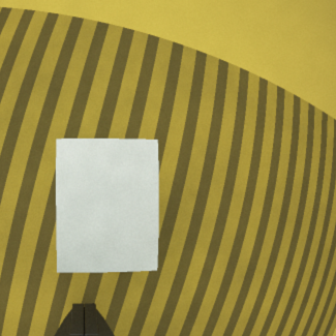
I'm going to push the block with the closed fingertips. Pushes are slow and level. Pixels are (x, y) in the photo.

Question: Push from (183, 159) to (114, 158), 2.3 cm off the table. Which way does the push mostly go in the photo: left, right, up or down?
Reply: left

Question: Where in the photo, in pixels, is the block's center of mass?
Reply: (103, 203)

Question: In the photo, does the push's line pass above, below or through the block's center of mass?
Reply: Above it

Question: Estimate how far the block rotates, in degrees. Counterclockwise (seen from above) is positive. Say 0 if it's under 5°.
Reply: 35
